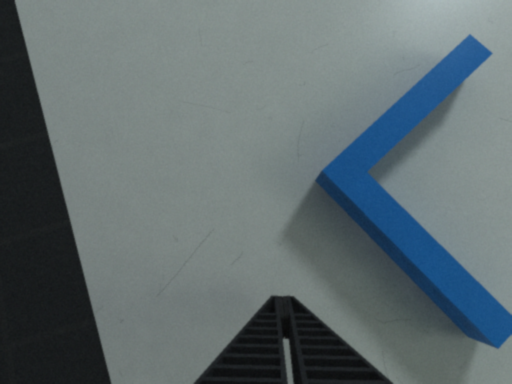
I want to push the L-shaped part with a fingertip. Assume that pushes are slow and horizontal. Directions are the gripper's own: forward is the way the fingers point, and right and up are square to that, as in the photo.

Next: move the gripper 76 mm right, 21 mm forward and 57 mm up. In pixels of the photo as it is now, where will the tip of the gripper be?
(432, 183)

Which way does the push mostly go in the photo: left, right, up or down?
right

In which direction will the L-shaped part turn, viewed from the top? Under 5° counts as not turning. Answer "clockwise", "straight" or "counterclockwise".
counterclockwise

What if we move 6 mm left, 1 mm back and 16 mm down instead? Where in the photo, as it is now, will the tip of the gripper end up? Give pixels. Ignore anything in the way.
(269, 338)

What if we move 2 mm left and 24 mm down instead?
(276, 351)

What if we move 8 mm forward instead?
(281, 298)

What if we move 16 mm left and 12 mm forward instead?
(249, 294)
